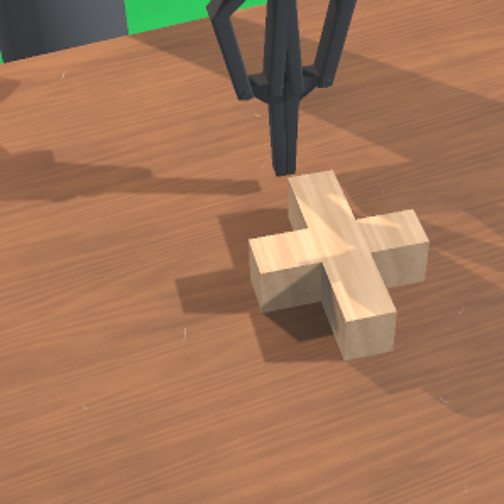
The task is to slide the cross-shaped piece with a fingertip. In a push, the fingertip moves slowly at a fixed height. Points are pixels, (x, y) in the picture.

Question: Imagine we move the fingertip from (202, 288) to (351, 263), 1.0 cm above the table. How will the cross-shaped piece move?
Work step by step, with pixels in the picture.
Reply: In the picture, it goes mostly right.
The center of mass is at (338, 260). Projected to the push's height, it's at (338, 265).
The push's line passes through the center of mass.
Pushing right, through the center of mass, slides it with almost no turn.
Answer: It slides along with almost no turn.
